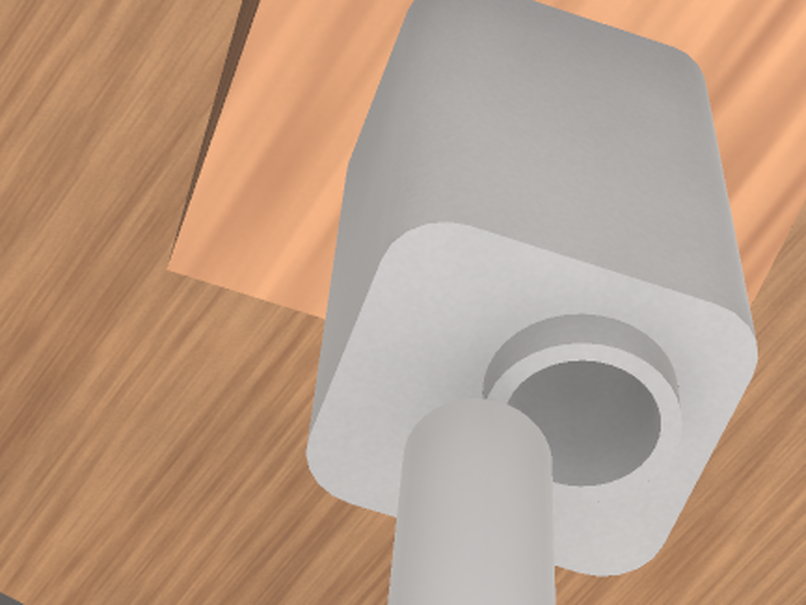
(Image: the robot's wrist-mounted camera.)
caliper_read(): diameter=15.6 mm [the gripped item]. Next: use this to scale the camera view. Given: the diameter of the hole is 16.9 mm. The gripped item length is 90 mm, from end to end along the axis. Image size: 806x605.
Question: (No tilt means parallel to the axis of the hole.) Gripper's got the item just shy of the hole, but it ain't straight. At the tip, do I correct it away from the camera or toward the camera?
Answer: Toward
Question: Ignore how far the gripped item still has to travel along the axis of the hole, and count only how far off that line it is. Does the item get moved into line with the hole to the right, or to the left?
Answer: right
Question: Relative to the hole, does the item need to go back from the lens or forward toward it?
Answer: Forward toward the lens, 1 mm.
